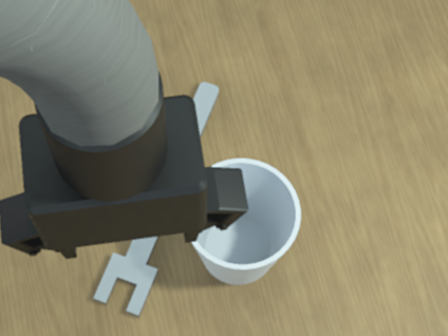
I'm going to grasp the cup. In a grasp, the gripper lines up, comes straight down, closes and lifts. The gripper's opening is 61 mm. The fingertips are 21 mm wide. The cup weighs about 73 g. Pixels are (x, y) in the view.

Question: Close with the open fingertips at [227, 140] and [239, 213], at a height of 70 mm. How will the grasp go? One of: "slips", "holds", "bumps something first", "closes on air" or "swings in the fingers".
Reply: holds
